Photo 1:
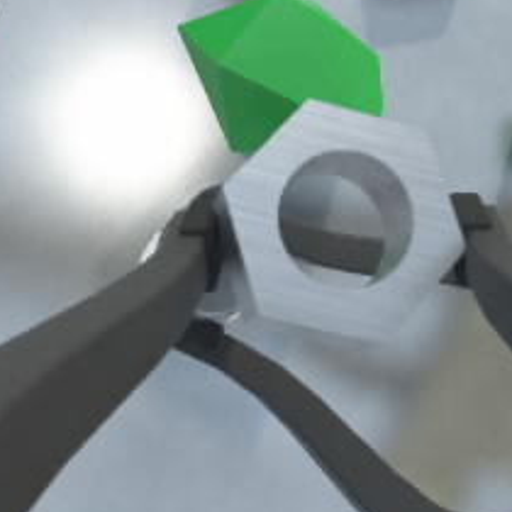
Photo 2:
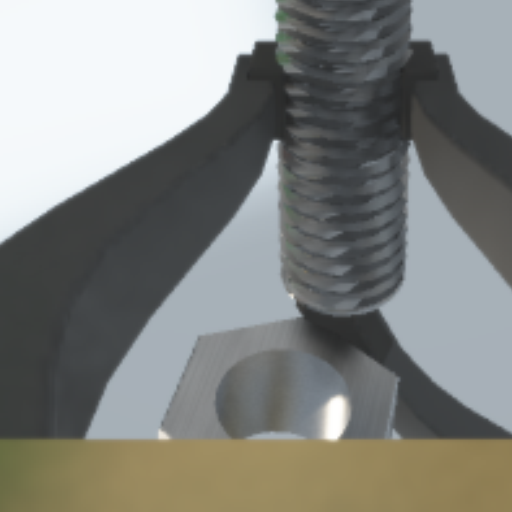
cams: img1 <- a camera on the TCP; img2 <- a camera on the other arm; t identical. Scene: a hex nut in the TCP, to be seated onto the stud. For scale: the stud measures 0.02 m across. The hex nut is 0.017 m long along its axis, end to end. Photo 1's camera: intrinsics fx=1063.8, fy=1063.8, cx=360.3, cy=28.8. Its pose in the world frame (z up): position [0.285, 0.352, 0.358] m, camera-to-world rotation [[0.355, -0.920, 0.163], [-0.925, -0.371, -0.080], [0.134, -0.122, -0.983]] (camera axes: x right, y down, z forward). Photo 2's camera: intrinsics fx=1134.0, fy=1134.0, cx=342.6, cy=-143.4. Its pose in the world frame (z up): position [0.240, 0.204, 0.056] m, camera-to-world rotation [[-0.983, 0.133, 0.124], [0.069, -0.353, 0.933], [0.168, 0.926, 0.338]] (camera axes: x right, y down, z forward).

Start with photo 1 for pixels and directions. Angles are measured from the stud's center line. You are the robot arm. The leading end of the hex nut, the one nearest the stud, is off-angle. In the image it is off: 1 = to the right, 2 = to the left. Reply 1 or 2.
2

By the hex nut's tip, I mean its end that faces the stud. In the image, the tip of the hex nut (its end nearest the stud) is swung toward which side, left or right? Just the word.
left

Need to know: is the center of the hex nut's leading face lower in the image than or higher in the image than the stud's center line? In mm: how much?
Higher, 3 mm

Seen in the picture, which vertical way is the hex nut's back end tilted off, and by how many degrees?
Up, 4°
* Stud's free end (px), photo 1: [214, 256]
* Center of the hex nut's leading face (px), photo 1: [323, 236]
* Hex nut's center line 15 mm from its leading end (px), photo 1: [343, 220]
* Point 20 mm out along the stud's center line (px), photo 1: [223, 246]
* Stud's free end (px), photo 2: [343, 273]
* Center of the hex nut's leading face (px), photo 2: [283, 400]
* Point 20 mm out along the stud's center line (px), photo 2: [343, 372]
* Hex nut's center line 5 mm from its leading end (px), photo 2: [281, 426]
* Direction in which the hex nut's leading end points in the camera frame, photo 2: [0.08, -0.94, -0.34]
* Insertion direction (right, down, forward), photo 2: [0.00, -0.94, -0.35]
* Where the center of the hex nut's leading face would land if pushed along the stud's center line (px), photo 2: [282, 341]
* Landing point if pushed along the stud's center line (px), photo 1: [312, 242]
